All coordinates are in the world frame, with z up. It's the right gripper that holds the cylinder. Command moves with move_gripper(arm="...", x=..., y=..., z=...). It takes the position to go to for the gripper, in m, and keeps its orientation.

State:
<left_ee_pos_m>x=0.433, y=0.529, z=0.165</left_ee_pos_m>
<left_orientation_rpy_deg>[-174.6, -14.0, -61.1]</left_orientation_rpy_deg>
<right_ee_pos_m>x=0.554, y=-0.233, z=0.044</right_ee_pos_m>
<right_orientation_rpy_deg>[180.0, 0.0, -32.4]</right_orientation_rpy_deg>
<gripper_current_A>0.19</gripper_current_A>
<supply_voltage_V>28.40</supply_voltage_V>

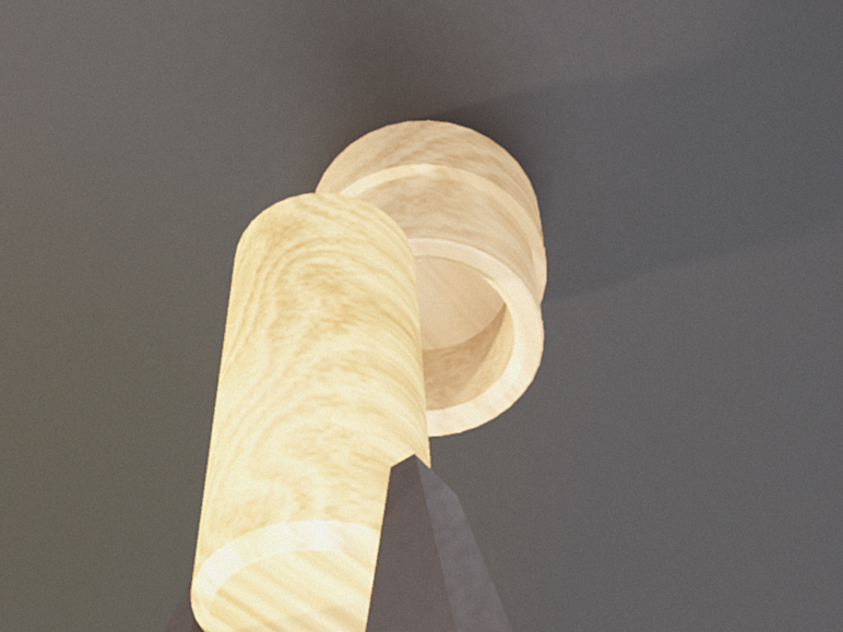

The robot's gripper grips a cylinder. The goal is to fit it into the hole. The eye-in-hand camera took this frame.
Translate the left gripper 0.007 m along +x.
move_gripper(arm="left", x=0.440, y=0.529, z=0.165)
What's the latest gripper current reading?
0.19 A
